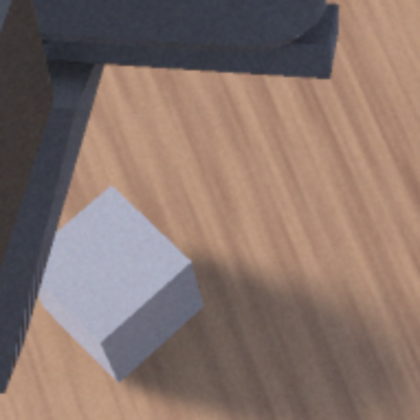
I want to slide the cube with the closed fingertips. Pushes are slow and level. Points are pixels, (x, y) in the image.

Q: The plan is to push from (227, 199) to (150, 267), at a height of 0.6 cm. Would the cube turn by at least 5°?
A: No
